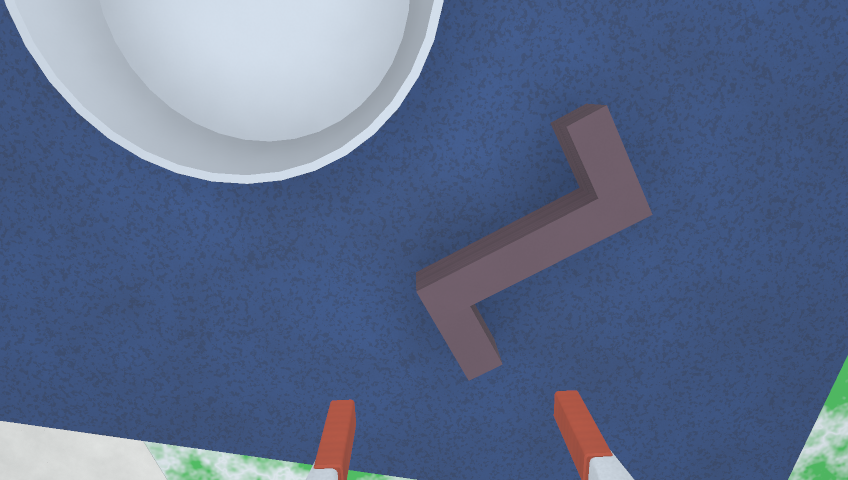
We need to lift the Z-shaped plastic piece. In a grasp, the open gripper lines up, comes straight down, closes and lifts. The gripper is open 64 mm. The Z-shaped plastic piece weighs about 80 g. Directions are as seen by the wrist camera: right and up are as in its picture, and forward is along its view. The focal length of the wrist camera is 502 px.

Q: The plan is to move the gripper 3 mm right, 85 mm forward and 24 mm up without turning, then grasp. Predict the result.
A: It's held firmly, and lifts cleanly.

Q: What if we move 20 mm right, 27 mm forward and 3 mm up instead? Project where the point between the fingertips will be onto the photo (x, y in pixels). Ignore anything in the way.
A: (502, 375)
